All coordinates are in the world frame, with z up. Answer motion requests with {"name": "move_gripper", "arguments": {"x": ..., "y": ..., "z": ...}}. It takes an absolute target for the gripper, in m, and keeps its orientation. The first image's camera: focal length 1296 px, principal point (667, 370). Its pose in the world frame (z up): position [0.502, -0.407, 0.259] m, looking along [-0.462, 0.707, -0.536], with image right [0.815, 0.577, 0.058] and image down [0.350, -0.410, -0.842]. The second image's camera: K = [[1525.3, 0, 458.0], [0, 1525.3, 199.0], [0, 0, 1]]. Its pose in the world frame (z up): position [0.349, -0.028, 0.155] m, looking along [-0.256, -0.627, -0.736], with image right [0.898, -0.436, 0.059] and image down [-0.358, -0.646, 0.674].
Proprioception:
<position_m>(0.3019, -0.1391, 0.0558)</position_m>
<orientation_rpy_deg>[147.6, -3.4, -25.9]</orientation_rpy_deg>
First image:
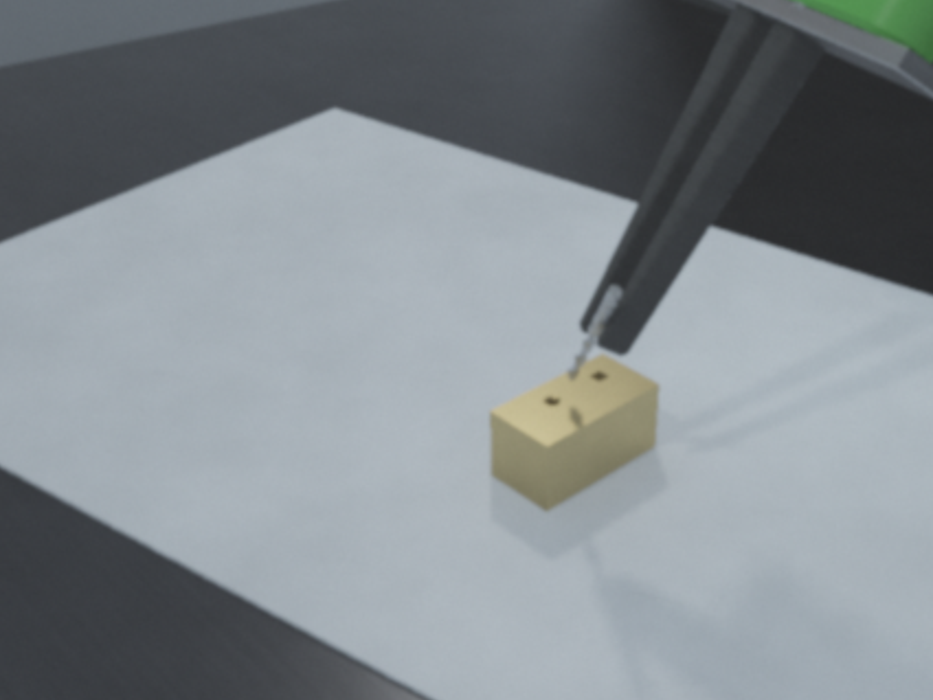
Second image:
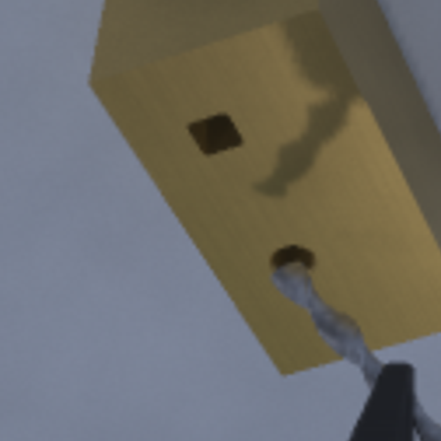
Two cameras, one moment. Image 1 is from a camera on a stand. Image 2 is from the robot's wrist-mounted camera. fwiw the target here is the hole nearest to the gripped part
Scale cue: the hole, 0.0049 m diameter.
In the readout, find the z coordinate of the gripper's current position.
0.0558
